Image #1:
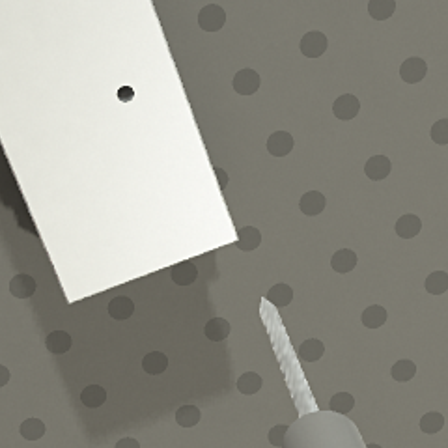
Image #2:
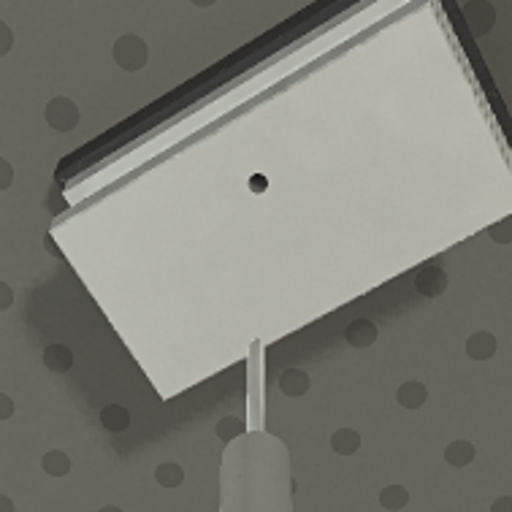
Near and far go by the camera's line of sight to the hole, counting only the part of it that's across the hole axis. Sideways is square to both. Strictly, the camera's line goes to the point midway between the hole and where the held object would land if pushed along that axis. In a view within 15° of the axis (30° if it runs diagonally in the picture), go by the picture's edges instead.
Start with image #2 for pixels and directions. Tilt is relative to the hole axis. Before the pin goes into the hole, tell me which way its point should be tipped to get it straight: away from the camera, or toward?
Away

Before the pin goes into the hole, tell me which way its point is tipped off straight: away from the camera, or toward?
Toward

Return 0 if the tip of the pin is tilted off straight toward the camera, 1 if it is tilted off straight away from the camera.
0

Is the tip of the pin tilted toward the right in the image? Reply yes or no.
no

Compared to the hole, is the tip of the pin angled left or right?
Left.

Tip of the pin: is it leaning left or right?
Left.

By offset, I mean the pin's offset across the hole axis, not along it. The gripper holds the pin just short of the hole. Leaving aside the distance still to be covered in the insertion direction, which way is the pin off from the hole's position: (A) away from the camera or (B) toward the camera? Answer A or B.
B

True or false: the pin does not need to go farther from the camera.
False

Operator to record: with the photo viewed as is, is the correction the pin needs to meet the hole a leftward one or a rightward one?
Leftward
